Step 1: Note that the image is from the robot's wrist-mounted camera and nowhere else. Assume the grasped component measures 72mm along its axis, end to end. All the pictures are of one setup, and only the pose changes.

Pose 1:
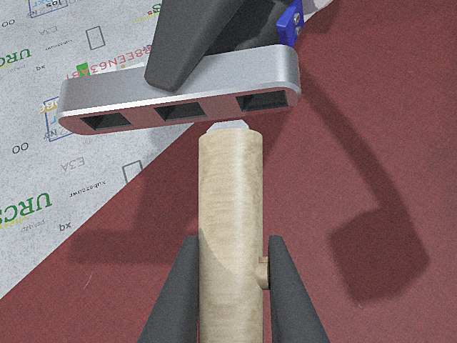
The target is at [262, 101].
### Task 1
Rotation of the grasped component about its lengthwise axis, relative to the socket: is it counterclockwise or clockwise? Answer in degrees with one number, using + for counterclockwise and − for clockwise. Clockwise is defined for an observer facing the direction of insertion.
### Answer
0
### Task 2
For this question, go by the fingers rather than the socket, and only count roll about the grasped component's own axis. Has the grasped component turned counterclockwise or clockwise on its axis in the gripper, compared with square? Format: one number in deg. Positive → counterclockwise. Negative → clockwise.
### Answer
13
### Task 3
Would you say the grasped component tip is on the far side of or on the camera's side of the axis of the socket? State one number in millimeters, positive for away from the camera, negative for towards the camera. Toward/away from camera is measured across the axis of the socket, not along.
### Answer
-1.6
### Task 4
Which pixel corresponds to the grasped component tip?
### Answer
[230, 124]

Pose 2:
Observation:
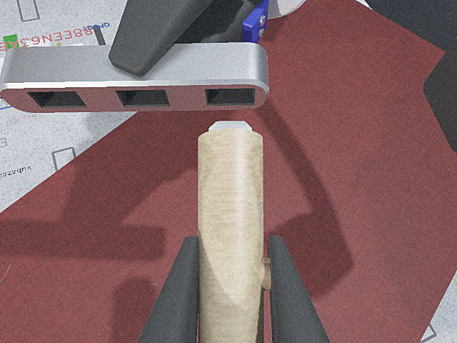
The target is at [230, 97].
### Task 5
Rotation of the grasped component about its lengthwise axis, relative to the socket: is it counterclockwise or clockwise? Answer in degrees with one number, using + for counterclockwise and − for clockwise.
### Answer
0
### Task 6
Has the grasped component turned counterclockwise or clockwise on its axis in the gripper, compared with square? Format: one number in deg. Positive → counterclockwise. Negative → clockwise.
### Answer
0
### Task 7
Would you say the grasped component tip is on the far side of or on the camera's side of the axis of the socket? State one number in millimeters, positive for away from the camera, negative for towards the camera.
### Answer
0.0
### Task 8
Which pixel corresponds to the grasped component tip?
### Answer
[230, 124]

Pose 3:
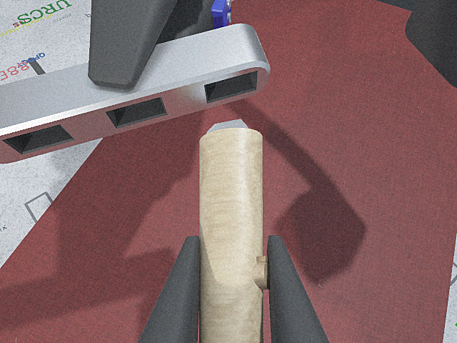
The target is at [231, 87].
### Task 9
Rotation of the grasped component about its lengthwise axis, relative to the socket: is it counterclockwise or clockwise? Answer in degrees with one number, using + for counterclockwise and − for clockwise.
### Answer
20
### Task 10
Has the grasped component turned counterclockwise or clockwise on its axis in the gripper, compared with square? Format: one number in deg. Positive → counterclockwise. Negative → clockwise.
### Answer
20
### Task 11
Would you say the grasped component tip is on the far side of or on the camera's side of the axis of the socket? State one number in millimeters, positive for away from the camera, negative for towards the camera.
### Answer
10.9
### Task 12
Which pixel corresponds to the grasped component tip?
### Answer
[230, 124]

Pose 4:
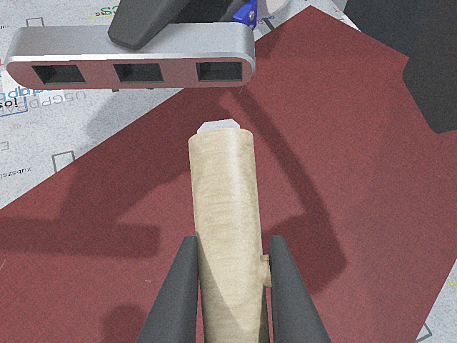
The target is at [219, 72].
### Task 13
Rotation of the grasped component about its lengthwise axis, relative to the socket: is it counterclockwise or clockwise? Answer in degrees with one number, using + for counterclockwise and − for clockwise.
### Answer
6
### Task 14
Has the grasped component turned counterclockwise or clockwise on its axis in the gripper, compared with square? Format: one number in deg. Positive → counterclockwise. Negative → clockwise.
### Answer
6
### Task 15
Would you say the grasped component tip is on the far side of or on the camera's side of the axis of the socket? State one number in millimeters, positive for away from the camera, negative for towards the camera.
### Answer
-3.8
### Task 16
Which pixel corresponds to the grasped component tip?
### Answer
[219, 124]

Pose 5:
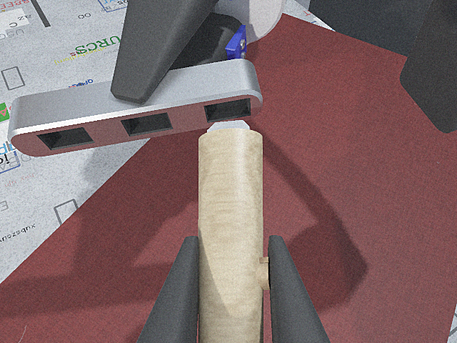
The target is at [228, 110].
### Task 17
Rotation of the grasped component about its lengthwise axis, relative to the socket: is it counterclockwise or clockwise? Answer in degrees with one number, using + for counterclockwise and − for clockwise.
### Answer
8
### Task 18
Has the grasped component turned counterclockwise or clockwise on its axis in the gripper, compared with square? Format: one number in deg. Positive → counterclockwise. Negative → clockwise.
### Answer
9
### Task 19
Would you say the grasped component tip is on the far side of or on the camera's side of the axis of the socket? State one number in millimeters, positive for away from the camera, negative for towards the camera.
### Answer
-8.4
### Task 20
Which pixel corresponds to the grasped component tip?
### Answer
[230, 124]
